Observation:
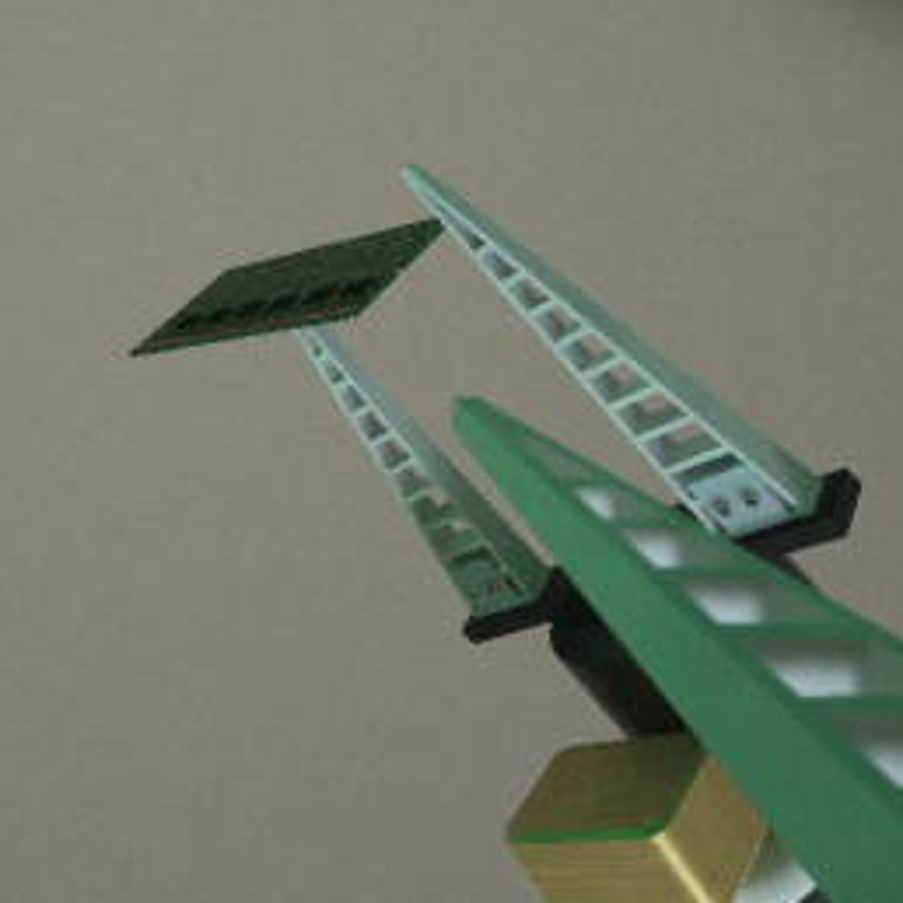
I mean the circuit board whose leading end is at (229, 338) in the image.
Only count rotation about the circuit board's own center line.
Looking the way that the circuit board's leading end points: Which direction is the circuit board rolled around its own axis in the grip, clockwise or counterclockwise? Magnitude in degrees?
Counterclockwise, 16°
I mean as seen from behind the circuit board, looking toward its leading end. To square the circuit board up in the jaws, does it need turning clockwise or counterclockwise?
Clockwise
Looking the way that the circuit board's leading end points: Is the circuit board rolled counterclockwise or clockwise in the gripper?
Counterclockwise
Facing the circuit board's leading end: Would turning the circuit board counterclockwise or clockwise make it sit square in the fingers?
Counterclockwise
